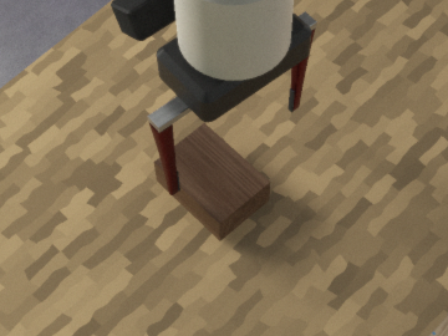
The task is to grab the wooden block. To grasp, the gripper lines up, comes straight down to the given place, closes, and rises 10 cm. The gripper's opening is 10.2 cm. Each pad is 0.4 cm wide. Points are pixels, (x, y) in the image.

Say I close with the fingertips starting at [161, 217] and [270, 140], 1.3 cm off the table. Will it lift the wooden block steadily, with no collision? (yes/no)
yes
